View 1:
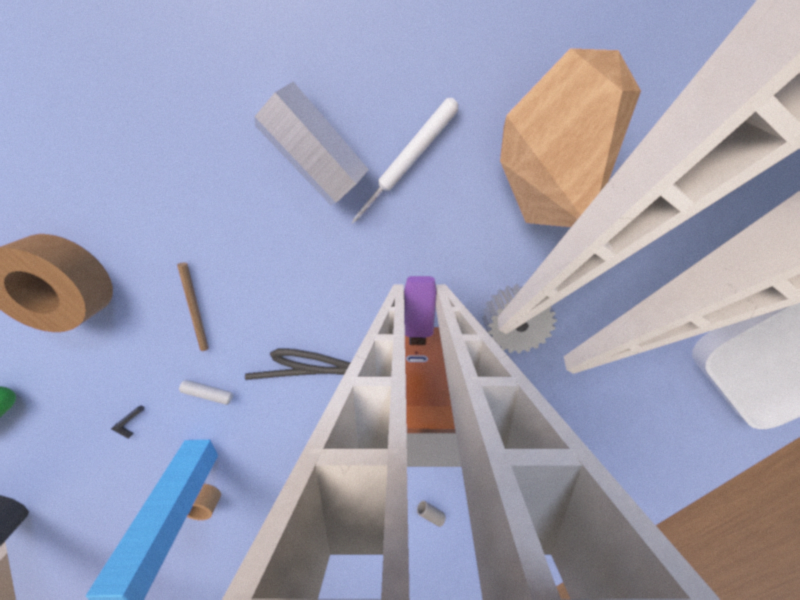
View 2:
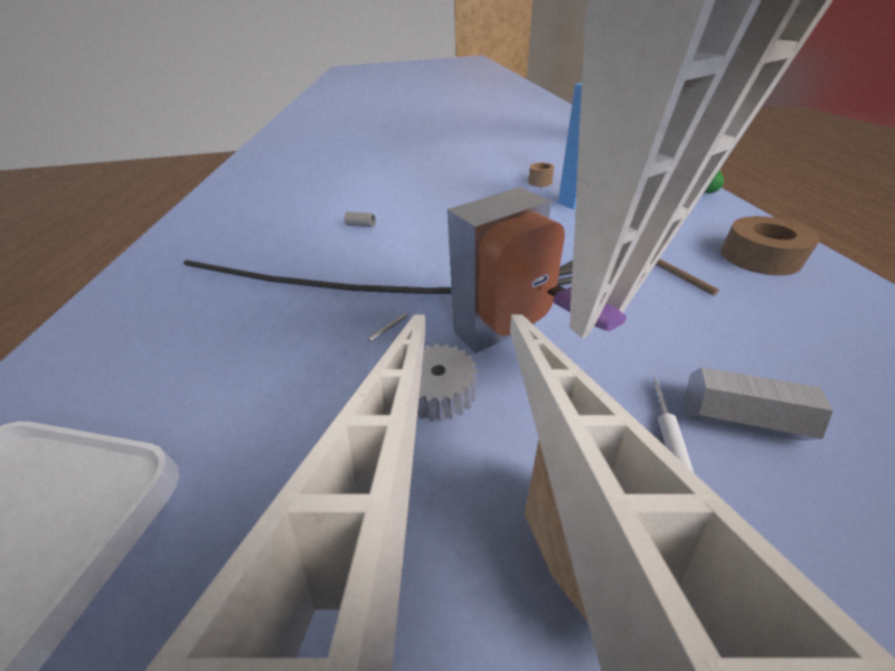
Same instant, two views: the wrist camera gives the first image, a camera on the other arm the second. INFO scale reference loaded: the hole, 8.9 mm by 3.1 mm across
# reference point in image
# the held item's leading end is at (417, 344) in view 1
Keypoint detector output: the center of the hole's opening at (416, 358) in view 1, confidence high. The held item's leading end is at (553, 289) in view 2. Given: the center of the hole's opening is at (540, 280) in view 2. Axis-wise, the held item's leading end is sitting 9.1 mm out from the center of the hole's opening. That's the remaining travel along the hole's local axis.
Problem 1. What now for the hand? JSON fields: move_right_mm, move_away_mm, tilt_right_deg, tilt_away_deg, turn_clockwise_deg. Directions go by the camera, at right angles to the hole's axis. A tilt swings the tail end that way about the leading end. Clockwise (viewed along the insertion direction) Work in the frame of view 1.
{"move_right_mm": 0.0, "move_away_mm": 0.0, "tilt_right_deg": -1, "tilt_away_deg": 6, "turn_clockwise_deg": 0}
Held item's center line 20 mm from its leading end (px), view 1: (419, 311)
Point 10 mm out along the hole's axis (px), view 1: (417, 342)
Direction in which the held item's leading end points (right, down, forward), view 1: [-0.01, 0.81, 0.59]
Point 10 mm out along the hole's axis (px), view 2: (554, 290)
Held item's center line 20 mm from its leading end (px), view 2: (585, 306)
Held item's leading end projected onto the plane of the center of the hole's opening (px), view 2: (540, 280)
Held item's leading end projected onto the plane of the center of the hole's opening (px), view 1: (416, 358)

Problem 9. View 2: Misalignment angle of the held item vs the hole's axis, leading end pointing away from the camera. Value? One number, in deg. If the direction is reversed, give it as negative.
+4
